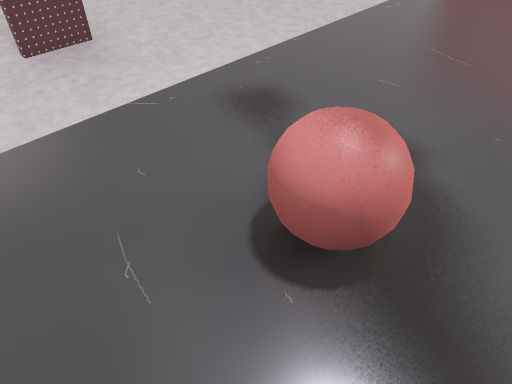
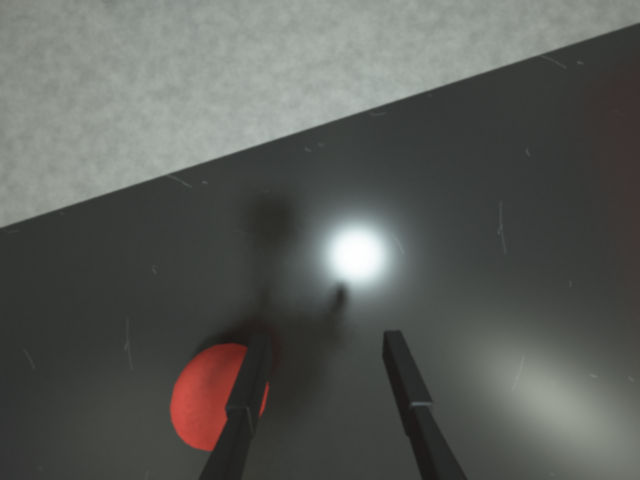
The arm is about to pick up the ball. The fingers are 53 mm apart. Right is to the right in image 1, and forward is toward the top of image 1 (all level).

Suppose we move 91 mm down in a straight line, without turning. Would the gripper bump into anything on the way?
No.
